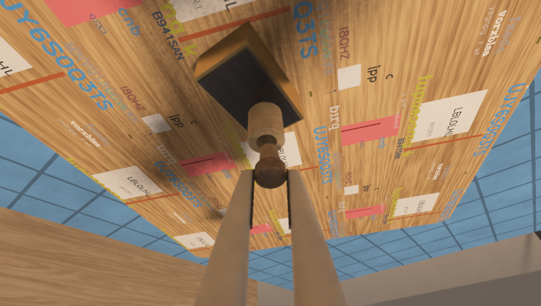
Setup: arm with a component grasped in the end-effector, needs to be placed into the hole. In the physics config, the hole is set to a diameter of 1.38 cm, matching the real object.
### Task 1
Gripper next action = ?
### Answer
Tilt the component's back end 8° away from the viewer, pivoting on its tip. Move the component 1.2 mm to the left. Then slide it straight in.

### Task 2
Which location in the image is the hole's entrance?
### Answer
[266, 142]

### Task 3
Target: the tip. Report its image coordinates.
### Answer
[268, 150]

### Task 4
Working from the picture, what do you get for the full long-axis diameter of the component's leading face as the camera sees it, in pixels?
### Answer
17

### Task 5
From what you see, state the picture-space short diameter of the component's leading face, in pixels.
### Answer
13

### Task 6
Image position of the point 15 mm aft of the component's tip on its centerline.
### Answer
[270, 166]

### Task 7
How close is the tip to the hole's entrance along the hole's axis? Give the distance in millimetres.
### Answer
7.2 mm

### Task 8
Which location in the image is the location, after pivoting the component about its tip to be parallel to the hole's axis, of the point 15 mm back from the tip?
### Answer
[270, 168]

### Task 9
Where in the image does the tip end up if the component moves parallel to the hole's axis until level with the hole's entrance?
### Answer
[268, 142]
